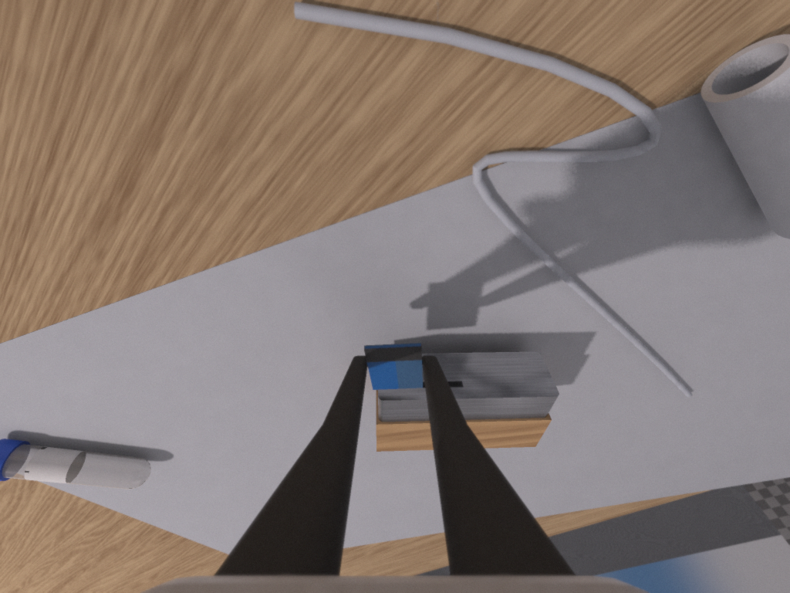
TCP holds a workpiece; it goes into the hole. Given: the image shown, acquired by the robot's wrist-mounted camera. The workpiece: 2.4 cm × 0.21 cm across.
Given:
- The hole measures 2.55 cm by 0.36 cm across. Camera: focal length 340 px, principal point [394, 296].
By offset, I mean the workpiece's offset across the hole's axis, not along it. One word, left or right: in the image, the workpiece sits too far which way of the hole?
left

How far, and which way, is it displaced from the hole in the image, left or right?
19.2 mm left

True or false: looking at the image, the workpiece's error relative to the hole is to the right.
False

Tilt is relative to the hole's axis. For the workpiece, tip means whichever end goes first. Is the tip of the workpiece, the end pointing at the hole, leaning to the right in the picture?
Yes

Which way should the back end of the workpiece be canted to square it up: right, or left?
It should be canted right.

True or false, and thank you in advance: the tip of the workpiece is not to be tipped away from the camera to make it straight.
True

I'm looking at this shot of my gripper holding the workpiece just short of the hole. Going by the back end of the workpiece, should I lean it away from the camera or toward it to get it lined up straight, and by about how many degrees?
Away from the camera, 4°

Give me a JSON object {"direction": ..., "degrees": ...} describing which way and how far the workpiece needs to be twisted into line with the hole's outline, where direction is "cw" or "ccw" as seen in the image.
{"direction": "ccw", "degrees": 2}

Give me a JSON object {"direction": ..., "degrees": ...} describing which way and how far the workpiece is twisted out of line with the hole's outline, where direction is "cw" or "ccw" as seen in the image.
{"direction": "cw", "degrees": 2}

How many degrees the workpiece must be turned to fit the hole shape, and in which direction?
2° counterclockwise

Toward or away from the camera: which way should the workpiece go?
Away from the camera
